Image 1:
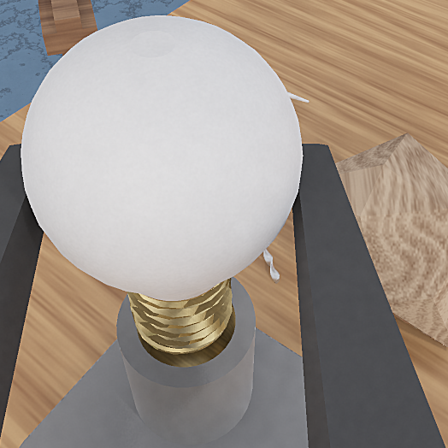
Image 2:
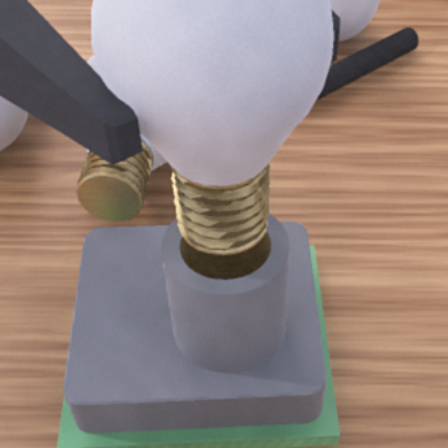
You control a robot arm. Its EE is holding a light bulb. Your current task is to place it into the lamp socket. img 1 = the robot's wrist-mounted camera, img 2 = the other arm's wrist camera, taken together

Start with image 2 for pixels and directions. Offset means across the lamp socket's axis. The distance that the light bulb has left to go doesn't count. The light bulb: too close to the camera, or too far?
Too far
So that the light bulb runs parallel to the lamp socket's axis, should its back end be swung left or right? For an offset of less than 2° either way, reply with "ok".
ok
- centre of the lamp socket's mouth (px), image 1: (186, 319)
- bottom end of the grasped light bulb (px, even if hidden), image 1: (182, 310)
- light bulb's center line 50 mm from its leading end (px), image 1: (168, 181)
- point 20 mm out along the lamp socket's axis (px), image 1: (181, 278)
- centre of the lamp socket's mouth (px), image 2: (225, 245)
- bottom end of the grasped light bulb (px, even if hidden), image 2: (223, 224)
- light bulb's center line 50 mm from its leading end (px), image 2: (215, 68)
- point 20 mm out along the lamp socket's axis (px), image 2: (222, 193)
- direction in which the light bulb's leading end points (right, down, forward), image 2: [-0.01, 0.62, 0.78]
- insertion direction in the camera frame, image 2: [-0.01, 0.62, 0.78]
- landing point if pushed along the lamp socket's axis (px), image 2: (224, 242)
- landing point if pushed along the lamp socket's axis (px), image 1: (183, 324)
